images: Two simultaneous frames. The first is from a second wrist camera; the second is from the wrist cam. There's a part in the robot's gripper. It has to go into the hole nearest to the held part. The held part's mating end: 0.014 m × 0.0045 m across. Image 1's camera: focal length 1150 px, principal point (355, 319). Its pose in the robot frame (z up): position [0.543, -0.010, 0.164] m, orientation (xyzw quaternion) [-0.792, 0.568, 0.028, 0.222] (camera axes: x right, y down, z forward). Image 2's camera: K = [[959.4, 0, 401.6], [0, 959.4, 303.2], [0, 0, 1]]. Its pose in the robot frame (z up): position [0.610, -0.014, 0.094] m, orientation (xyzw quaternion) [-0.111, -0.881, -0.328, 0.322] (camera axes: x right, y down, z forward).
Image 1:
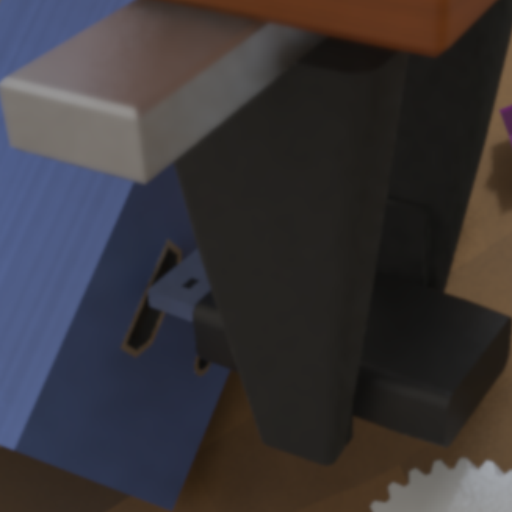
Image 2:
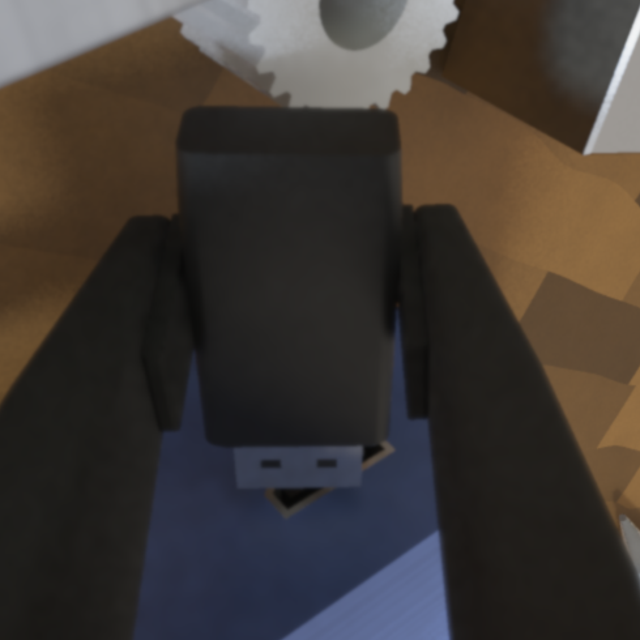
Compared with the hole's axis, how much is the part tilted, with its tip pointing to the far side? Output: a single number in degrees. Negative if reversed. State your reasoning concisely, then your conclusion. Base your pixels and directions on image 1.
If it were straight, the part would be seen about 59° from end-on
It's seen about 58° from end-on
Its rear end leans 59 - 58 = 1° to the near side, so its tip points to the far side
Answer: +1
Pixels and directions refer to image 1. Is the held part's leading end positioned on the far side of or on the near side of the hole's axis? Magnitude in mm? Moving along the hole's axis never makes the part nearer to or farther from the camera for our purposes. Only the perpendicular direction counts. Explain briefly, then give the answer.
Image 1: tip at (179, 276), hole at (155, 301)
Image 2: tip at (300, 473), hole at (325, 466)
Let g be the gap along the axis, d the offset away from image 1's camera, and s the offset downward in image 1
s ≈ -4.2 mm
In image 1 it looks 2.1 mm out along the axis: 0.85 g + 0.53 d + 0.01 s = 2.1
In image 2 it looks -3.0 mm across the axis (right is positive): -0.72 d + 0.7 s = -3.0
Solving: g = 2.5 mm, d = 0.1 mm
Answer: Far side, 0.1 mm
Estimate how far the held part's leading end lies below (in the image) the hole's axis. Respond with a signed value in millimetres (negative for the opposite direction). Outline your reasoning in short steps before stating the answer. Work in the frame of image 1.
Tip at (179, 276), hole at (155, 301)
Gap along the axis ≈ 2.5 mm
Pushed straight in, it lands at (164, 271)
Its miss has a component of 30.6 px toward the top of the picture
Scale that way ≈ 7.3 px/mm
Offset = 30.6 / 7.3 = 4.2 mm
Answer: -4.2
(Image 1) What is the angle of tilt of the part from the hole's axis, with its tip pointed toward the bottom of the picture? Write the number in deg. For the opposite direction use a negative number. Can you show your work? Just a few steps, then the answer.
Tip at (179, 276)
30 mm back along its center line: (373, 343)
If it were straight, that would be at (377, 334)
The difference has a component of 10.3 px toward the bottom of the picture
At about 7.93 px/mm, that's 10.3 / 7.93 = 1.3 mm
Its rear end leans asin(1.3 / 30) = 2° that way, so its tip points toward the top of the picture
Answer: -2
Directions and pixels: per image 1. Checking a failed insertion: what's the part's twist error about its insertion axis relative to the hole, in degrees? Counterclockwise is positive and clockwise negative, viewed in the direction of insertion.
-37°
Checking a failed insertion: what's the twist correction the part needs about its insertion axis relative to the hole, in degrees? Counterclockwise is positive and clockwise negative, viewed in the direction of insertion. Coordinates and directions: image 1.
37°
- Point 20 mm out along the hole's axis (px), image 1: (281, 339)
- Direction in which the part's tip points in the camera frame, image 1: [-0.87, -0.30, 0.39]
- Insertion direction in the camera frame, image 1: [-0.89, -0.26, 0.38]
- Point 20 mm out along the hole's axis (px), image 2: (318, 344)
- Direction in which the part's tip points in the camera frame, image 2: [-0.05, 0.78, 0.63]
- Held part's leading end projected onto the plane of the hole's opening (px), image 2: (301, 487)
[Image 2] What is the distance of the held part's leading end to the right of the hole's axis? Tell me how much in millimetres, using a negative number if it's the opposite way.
-3.0
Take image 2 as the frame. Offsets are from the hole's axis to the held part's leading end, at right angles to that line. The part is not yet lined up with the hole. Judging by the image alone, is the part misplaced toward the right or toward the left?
Toward the left
